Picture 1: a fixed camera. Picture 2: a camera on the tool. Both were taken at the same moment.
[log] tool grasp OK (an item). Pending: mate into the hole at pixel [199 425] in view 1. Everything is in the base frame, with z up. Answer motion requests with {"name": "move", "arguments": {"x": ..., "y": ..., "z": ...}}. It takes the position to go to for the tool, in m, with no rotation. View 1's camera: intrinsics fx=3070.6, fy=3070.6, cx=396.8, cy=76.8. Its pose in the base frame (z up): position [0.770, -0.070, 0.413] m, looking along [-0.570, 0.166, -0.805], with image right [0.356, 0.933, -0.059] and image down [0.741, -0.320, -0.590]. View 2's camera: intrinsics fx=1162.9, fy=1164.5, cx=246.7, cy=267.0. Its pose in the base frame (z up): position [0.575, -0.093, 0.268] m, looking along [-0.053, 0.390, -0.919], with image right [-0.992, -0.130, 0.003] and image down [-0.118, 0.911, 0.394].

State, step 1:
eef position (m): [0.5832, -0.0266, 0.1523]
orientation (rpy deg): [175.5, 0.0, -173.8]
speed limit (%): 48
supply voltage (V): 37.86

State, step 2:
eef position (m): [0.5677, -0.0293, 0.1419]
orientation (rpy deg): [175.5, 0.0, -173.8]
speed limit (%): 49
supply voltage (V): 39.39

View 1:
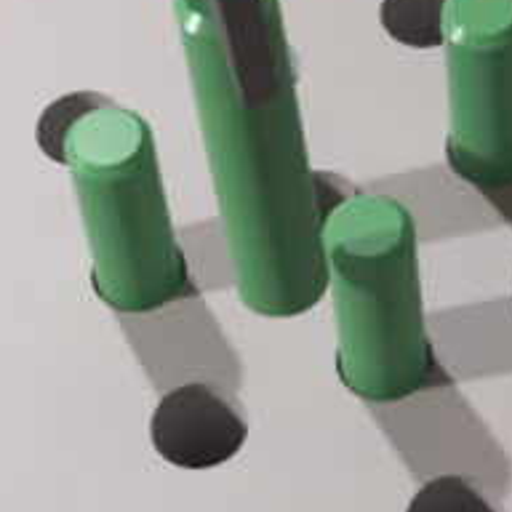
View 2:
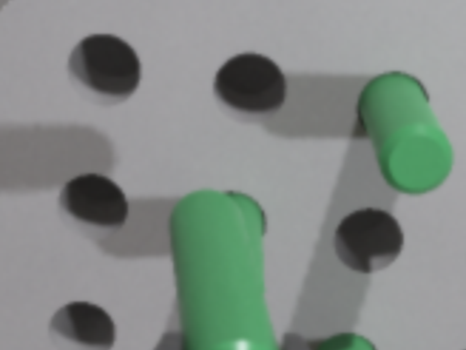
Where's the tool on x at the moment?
0.5677 m

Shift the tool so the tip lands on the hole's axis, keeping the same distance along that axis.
{"name": "move", "arguments": {"x": 0.5624, "y": -0.0423, "z": 0.1419}}

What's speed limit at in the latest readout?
49%

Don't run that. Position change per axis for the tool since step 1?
[-0.0155, -0.0027, -0.0104]
